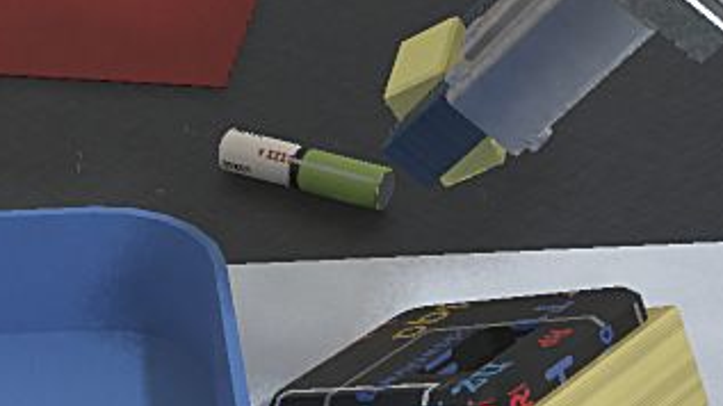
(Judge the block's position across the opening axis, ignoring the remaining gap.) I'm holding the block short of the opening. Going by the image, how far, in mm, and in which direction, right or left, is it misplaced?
12.2 mm, right
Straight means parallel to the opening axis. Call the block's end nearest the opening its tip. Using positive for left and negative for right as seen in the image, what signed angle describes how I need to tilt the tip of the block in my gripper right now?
14°
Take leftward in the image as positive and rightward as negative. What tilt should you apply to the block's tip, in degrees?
14°
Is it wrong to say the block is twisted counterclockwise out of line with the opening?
No
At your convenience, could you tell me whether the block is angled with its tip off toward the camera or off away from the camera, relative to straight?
Away
